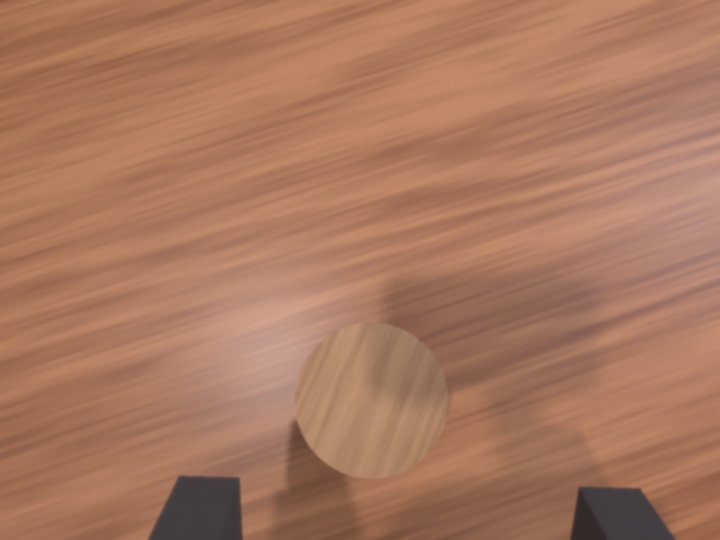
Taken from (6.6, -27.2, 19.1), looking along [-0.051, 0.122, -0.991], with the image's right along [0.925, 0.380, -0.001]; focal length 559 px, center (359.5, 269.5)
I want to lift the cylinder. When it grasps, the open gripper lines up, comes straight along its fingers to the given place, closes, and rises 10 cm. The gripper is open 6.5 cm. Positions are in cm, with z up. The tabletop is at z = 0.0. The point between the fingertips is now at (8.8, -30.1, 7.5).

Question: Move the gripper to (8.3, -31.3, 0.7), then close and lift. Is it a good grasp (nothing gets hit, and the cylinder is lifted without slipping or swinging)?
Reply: No.

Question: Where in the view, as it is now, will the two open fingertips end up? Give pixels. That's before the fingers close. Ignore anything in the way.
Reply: (259, 480) and (464, 486)

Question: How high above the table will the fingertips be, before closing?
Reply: 0.7 cm

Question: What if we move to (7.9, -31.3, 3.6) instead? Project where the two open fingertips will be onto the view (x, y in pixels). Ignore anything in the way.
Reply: (225, 500) and (469, 507)

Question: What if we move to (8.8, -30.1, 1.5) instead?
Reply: (283, 456) and (496, 462)

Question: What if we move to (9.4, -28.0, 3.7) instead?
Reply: (324, 405) and (565, 412)

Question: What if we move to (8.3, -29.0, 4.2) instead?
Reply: (270, 429) and (521, 436)
